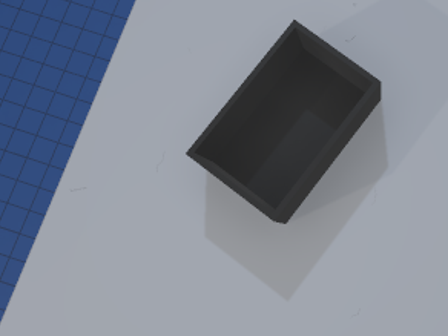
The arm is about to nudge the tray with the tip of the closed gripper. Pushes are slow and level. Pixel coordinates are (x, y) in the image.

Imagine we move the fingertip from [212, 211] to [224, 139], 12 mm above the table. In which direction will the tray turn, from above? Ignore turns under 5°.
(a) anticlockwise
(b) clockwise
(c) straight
b
